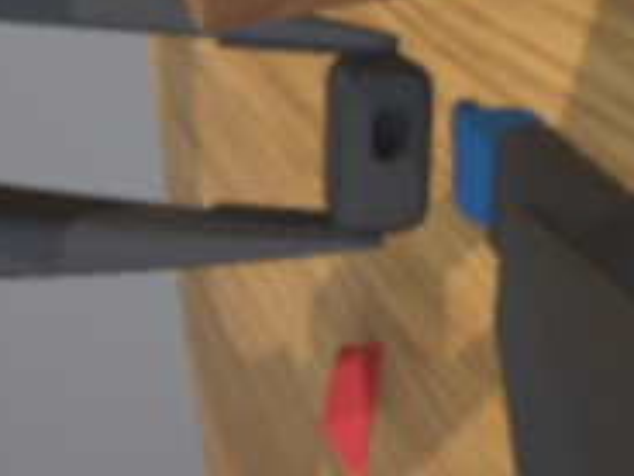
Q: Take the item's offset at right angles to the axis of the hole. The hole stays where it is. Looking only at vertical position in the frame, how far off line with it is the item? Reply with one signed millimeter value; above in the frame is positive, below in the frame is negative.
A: +4.2 mm

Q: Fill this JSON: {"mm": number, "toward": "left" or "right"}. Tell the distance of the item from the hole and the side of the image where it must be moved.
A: {"mm": 11.4, "toward": "left"}

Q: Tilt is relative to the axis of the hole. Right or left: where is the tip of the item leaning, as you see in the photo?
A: right
